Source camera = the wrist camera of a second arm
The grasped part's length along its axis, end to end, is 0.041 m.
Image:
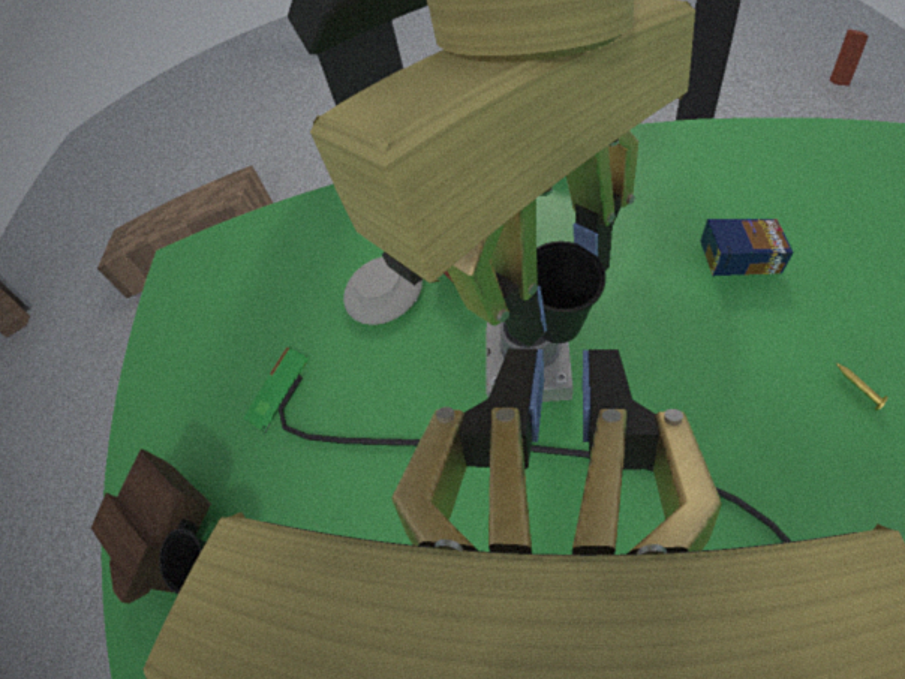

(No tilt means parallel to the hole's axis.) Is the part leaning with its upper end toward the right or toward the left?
Its upper end is leaning toward the right.
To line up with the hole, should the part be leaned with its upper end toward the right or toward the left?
Its upper end should be leaned toward the left.
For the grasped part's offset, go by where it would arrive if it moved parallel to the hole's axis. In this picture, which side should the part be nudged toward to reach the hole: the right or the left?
It should be nudged toward the left.
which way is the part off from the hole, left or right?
right
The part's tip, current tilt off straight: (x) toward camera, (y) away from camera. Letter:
y
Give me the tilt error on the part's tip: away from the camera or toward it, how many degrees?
Away from the camera, 4°
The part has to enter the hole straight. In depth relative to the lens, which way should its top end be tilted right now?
Away from the lens
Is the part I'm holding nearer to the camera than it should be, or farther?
It's nearer than it should be.
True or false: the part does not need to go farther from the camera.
False
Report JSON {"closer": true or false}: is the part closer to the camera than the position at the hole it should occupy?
{"closer": true}
